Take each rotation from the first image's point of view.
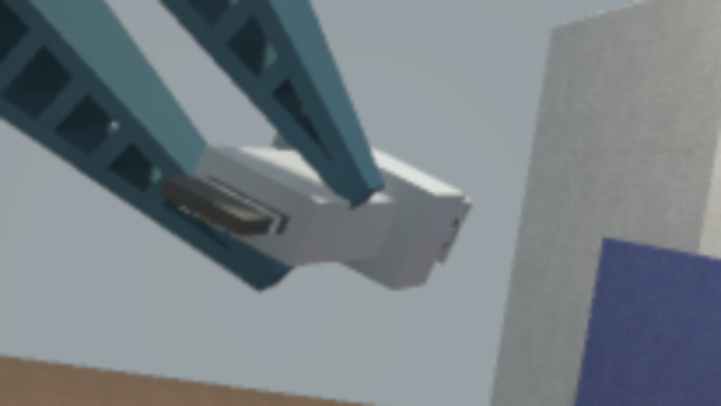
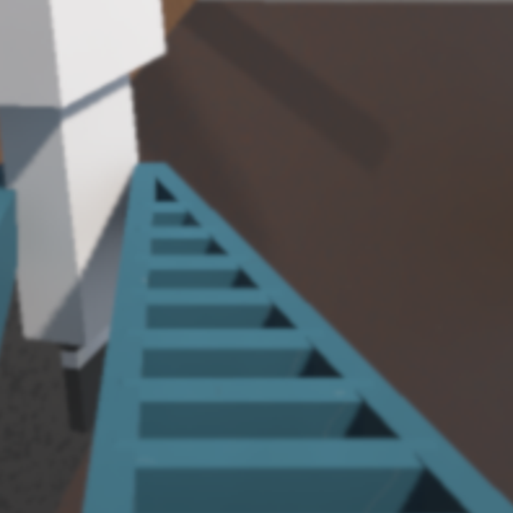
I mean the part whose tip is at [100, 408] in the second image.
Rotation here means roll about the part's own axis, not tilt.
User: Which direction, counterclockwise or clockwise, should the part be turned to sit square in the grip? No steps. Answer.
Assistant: Clockwise
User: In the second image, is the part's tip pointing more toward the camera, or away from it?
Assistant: Away
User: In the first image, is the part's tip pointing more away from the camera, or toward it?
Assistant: Toward
